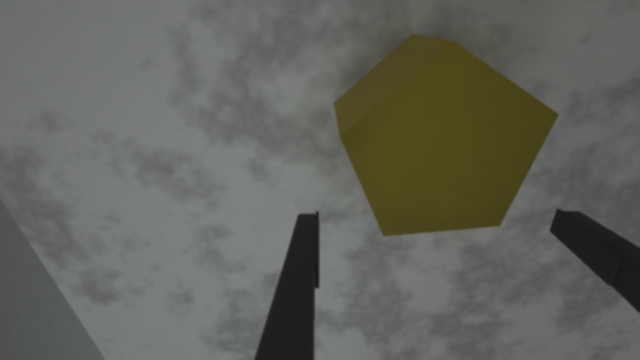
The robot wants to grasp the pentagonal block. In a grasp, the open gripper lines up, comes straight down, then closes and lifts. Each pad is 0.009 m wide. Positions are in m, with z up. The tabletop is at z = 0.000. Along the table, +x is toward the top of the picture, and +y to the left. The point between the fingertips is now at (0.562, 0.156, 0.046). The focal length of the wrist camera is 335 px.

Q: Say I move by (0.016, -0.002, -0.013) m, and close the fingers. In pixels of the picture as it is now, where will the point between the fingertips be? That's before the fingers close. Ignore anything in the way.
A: (436, 161)

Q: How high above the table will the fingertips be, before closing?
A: 0.033 m

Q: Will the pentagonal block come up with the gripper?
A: Yes
